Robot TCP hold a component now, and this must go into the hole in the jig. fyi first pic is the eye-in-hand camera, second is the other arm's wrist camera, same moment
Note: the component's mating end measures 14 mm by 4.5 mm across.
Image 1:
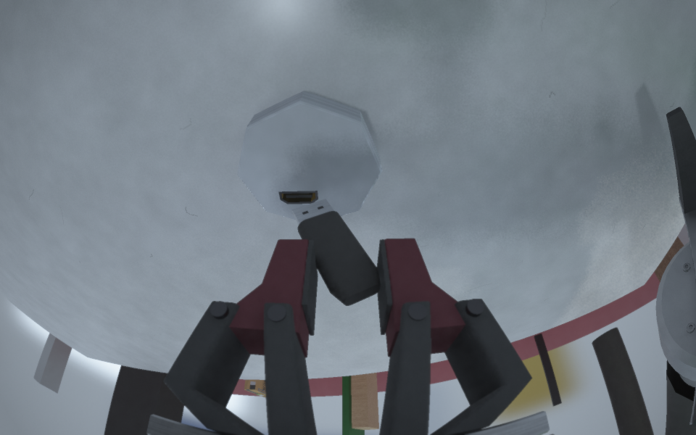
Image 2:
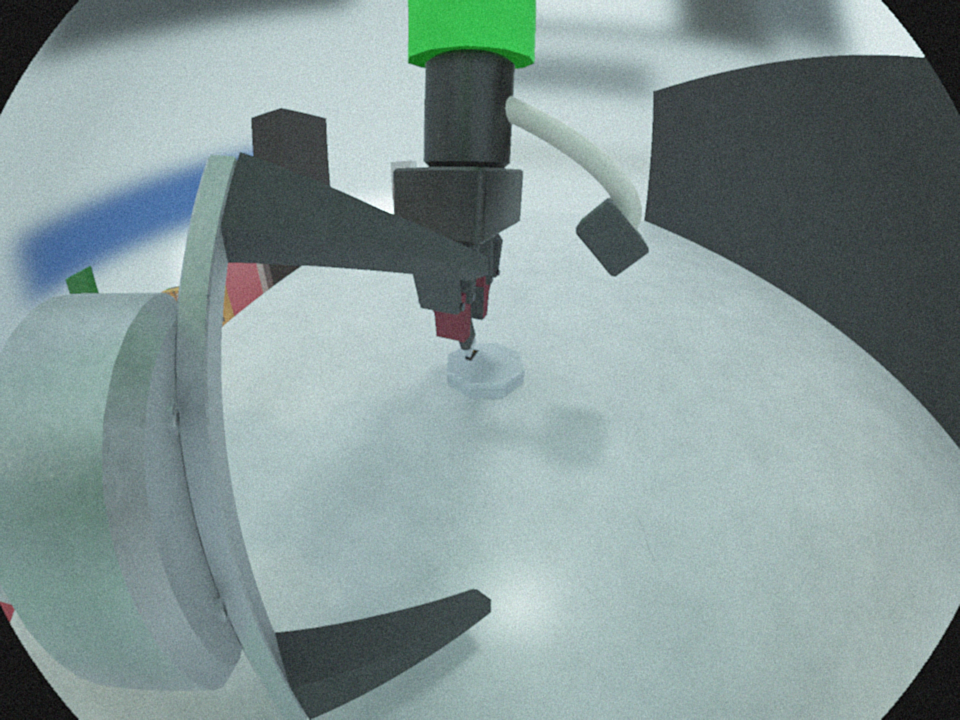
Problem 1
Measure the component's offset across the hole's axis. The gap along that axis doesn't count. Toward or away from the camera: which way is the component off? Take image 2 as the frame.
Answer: Toward the camera

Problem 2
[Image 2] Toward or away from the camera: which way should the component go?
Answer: Away from the camera

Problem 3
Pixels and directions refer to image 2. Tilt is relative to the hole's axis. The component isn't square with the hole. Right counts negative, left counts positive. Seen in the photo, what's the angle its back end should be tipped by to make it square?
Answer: -9°

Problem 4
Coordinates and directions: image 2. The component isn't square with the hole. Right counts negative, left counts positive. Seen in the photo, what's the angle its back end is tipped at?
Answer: 9°

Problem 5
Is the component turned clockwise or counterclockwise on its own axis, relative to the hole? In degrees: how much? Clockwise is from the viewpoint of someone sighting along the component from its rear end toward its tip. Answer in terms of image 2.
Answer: 0 deg

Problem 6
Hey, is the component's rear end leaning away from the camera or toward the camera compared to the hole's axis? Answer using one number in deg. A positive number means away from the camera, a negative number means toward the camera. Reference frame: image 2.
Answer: -24
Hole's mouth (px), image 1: (298, 197)
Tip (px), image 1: (309, 207)
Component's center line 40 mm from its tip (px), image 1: (357, 285)
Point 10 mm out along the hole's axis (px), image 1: (295, 213)
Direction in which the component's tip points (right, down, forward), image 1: [-0.44, -0.61, 0.66]
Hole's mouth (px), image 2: (471, 354)
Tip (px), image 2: (470, 348)
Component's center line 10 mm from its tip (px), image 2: (468, 340)
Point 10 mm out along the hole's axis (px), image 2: (471, 343)
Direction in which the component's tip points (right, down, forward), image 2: [0.14, 0.54, 0.83]
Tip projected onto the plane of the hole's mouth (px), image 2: (470, 358)
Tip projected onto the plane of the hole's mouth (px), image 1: (311, 194)

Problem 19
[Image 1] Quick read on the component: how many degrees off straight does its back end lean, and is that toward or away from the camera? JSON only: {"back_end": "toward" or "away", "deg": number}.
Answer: {"back_end": "toward", "deg": 7}

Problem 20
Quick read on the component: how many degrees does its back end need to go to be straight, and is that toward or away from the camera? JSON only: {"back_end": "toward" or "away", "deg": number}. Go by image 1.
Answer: {"back_end": "away", "deg": 7}
